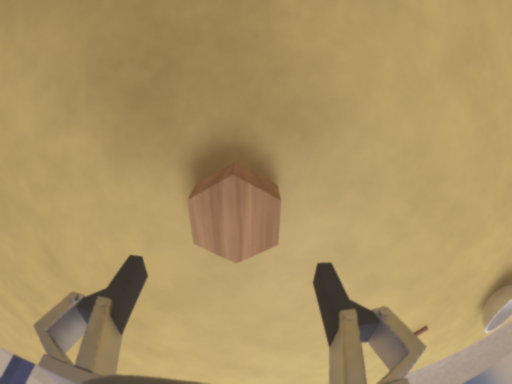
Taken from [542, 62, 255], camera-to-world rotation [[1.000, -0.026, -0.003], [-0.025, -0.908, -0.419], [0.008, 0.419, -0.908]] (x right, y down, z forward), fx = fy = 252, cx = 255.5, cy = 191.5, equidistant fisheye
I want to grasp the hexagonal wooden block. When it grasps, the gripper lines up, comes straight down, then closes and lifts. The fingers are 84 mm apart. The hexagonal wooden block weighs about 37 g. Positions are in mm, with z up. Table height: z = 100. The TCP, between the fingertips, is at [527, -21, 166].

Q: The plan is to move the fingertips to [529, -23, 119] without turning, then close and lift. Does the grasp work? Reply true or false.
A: true

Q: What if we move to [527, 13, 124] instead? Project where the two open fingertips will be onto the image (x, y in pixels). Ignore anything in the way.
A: [158, 172] and [304, 175]

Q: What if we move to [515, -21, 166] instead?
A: [123, 265] and [288, 275]

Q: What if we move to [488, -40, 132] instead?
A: [119, 250] and [239, 259]

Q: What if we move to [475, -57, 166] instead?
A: [92, 301] and [216, 320]

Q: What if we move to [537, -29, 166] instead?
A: [166, 279] and [331, 283]

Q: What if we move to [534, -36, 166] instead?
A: [163, 287] and [323, 291]

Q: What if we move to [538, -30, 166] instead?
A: [168, 280] and [332, 284]

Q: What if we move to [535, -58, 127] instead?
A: [188, 270] and [309, 272]
